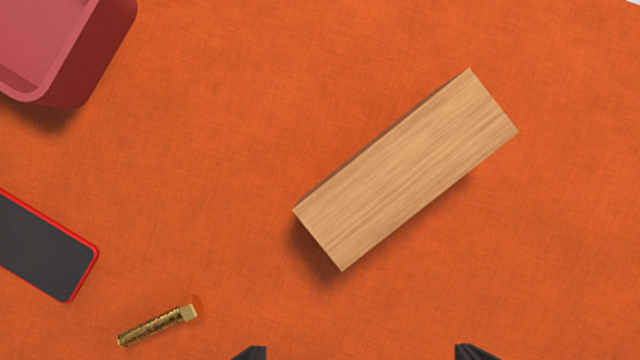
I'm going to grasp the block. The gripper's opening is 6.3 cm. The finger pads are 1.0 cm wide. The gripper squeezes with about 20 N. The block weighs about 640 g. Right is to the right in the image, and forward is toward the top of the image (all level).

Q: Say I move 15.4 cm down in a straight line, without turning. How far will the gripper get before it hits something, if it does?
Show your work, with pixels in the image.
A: Path of the gripper's tip: (360, 358) to (342, 251)
Height above the table: 27.7 cm to 12.3 cm
Nothing is in the way.
Answer: All the way
